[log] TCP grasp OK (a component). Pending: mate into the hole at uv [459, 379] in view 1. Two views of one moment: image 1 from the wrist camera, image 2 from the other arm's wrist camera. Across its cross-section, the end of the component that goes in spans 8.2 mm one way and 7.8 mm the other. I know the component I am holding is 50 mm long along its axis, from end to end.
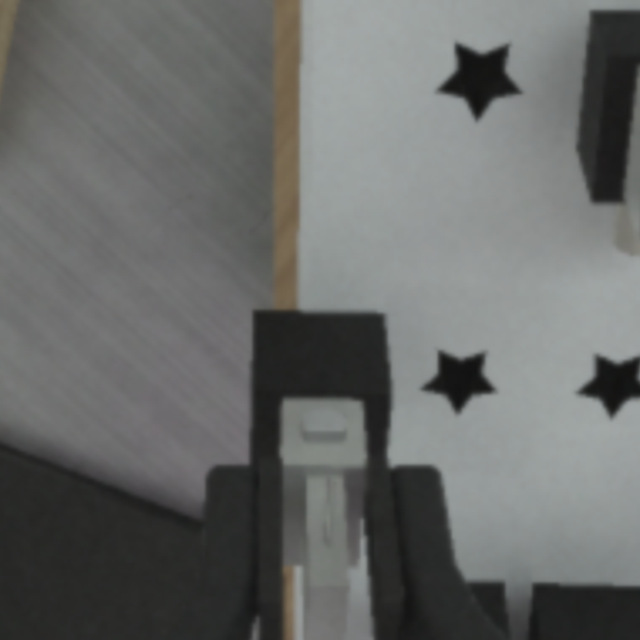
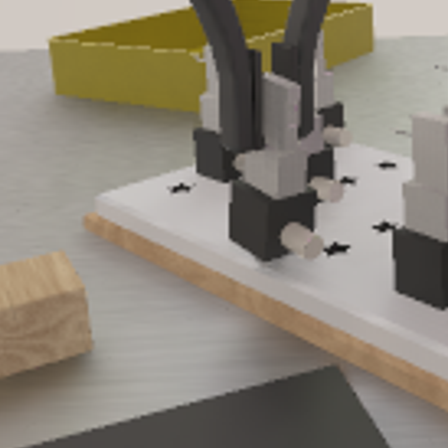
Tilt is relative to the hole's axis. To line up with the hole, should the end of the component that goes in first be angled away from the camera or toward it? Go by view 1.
away
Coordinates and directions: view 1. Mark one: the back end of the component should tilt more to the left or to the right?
left
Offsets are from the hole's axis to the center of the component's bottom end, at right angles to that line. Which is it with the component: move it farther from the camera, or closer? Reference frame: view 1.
Move it farther from the camera, 6.5 mm.
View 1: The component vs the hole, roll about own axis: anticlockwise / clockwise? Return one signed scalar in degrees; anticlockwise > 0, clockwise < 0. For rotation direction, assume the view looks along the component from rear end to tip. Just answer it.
-2
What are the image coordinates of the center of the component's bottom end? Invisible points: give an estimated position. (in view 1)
x=314, y=339
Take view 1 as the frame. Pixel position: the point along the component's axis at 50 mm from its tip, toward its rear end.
x=326, y=627
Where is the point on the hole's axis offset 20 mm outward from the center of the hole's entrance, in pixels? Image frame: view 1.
x=467, y=464
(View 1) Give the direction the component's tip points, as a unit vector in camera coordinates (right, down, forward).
[0.00, -0.63, 0.78]
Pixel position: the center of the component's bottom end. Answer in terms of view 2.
x=269, y=262
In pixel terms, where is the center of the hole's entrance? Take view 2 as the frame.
x=336, y=249
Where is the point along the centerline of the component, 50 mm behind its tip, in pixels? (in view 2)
x=280, y=80
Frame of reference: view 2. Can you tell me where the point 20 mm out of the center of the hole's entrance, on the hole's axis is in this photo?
x=332, y=180
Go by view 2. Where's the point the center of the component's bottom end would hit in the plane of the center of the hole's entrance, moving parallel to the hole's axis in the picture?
x=270, y=266
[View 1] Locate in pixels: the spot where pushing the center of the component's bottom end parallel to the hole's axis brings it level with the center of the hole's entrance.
x=315, y=335
